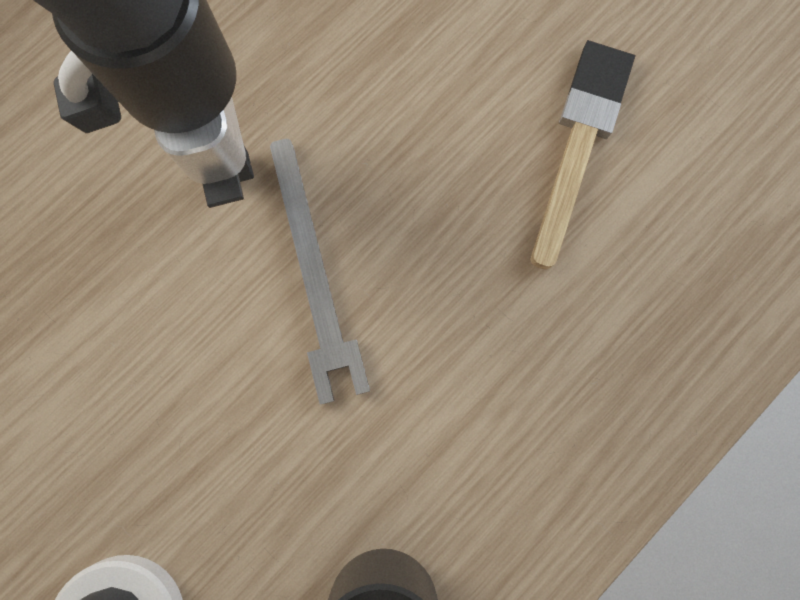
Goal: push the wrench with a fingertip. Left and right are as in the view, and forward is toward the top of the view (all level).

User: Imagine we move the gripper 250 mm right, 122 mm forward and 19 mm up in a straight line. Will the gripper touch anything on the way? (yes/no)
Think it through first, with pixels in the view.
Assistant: Path of the gripper's tip: (238, 168) to (554, 14)
Height above the table: 6 mm to 25 mm
After 19 mm, a finger hits the wrench at (272, 155).
Answer: yes
